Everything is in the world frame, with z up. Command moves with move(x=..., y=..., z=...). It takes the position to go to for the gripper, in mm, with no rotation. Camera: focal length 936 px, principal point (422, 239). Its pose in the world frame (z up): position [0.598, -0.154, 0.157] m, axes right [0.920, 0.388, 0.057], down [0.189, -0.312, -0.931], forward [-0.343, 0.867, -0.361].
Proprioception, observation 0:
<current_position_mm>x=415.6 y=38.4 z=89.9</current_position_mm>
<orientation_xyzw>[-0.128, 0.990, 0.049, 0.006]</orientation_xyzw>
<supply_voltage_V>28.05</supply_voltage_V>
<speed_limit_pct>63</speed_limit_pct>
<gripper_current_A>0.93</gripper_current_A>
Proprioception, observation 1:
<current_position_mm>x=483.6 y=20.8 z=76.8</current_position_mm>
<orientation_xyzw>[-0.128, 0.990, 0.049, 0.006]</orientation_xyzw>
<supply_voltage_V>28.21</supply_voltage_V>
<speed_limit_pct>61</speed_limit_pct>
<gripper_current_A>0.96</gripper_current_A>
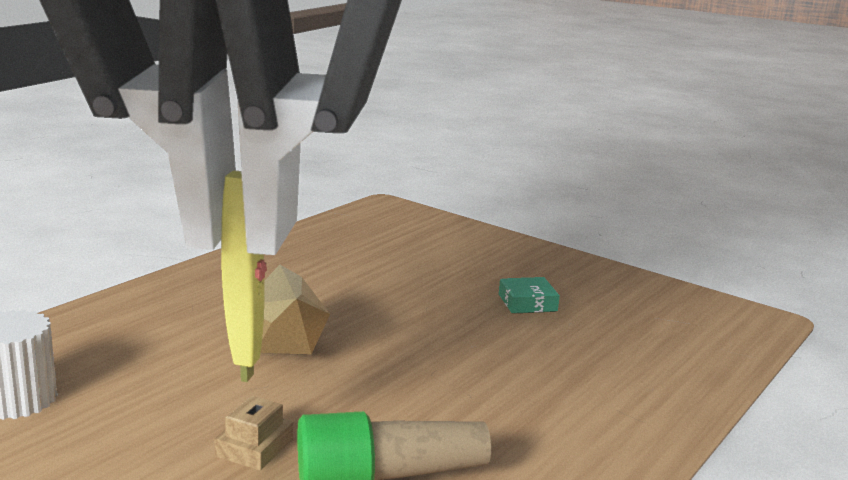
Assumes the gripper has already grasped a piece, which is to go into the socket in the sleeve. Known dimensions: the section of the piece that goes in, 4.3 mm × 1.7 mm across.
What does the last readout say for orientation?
[-0.128, 0.990, 0.049, 0.006]

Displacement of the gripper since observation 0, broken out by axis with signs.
x=68.0 y=-17.6 z=-13.1
